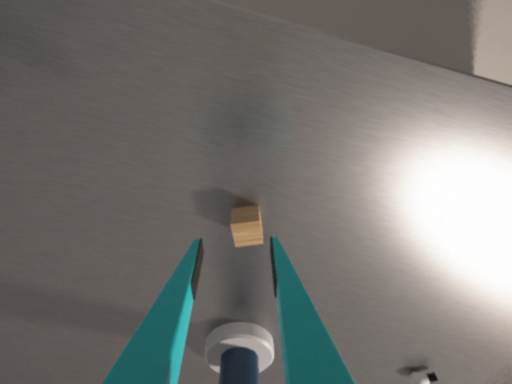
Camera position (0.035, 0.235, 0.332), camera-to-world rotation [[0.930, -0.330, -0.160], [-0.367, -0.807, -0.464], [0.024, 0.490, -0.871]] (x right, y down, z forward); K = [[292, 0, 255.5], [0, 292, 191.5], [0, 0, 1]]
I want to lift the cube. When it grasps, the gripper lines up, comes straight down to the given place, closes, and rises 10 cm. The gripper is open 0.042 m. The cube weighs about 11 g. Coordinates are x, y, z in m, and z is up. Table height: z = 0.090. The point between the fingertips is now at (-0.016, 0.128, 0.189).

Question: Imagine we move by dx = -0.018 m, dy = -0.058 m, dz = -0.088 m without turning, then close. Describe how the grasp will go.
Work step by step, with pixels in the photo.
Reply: Open fingertips: (225, 235) and (267, 234)
Their height above the table: 0.011 m
Way in: clear.
The fingers overlap it by 0.016 m from their tips.
Width at the pads: 0.026 m
Once gripped, the pads press on it head-on.
Weight: about 11 g
Center of mass: (247, 225), 0.012 m horizontally from the middle of where it's gripped
The pads can hold that.
Answer: It's held firmly, and lifts cleanly.

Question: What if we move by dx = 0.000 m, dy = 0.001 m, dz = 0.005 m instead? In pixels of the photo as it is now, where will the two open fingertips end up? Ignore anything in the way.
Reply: (201, 249) and (270, 247)

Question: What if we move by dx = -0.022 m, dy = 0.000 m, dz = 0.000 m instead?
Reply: (171, 256) and (237, 254)

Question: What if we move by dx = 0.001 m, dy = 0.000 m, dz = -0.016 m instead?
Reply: (207, 229) and (269, 227)

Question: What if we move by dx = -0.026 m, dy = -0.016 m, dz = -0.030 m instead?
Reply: (186, 245) and (242, 244)
